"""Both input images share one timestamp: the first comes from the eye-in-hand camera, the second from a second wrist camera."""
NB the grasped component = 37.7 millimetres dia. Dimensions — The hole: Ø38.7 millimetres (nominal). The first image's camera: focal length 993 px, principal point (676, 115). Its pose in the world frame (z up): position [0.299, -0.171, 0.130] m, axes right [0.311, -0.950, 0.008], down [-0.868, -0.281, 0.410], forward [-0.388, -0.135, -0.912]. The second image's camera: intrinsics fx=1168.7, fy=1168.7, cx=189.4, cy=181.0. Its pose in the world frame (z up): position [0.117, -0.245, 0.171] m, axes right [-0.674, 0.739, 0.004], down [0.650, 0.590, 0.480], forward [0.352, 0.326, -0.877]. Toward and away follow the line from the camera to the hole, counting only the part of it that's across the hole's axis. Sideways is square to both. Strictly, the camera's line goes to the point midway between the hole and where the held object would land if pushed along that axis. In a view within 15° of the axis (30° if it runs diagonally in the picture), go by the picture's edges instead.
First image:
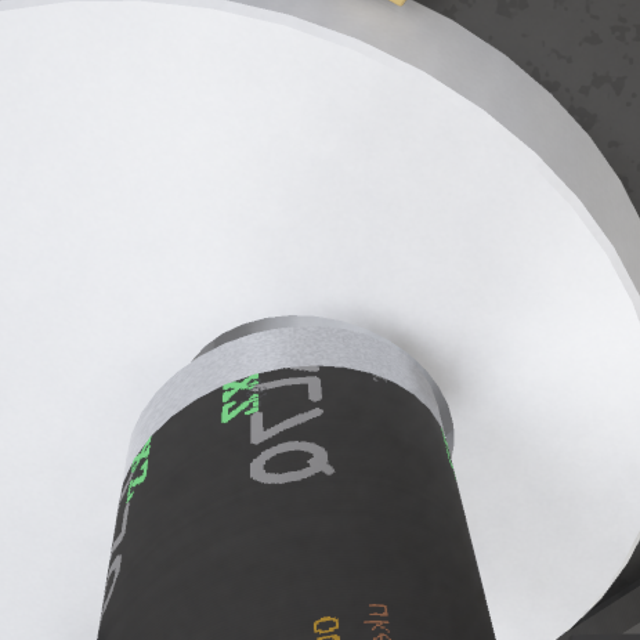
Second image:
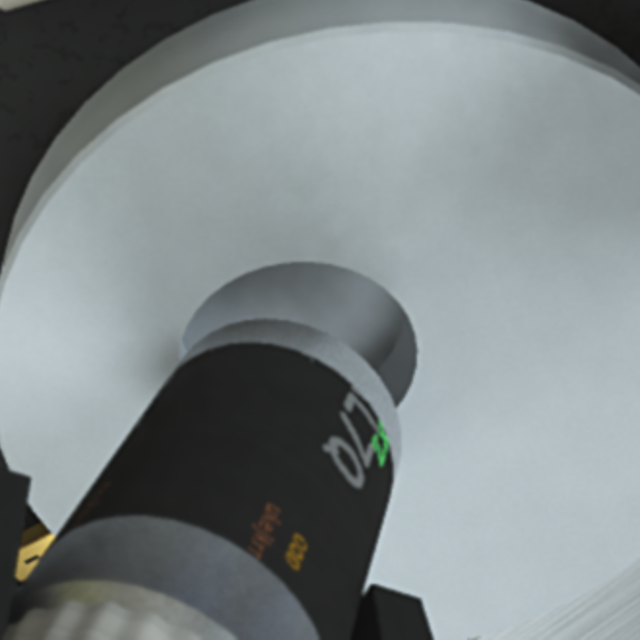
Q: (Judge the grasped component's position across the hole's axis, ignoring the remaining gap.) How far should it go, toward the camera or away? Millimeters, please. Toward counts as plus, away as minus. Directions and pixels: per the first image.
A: -5 mm

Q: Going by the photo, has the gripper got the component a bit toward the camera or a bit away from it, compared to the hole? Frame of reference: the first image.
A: A bit toward the camera, 5 mm.

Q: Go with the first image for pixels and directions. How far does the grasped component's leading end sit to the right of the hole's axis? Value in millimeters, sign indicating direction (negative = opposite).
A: -2

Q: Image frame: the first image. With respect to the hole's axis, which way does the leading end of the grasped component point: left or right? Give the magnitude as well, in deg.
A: 18.5° left
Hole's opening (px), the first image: (316, 428)
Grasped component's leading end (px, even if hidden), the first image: (291, 439)
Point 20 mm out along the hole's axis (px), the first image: (264, 542)
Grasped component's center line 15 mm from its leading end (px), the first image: (295, 523)
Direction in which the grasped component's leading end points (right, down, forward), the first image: [-0.36, -0.39, 0.85]
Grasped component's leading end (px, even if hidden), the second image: (283, 422)
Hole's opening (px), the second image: (297, 362)
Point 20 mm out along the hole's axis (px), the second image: (309, 446)
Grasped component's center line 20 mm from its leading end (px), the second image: (249, 492)
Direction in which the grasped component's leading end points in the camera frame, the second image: [0.31, -0.32, 0.90]
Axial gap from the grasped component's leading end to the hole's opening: 8 mm
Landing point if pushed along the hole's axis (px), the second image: (280, 388)
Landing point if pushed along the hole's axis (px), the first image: (312, 395)

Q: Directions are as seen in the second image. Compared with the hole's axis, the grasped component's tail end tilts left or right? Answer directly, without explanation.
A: Left

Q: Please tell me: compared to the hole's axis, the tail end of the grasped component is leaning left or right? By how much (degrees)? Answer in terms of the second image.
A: 17.1° left
